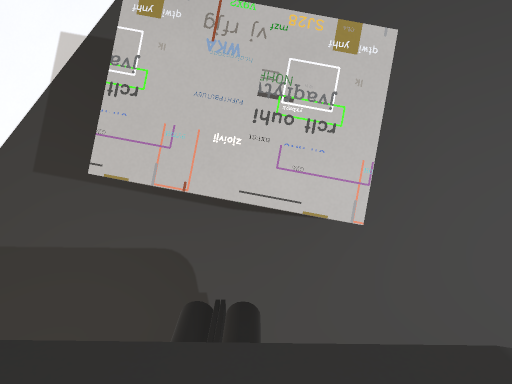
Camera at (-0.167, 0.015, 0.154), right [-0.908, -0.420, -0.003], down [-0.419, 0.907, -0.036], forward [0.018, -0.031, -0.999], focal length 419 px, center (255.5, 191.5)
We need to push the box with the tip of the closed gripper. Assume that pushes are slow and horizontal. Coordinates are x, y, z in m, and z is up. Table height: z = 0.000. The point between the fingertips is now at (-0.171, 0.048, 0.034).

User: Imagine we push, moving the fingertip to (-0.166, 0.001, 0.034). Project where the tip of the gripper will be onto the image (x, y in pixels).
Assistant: (273, 162)

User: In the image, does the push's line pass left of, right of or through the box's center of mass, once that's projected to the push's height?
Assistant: Right of it

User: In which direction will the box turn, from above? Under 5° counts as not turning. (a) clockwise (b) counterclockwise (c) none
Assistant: b
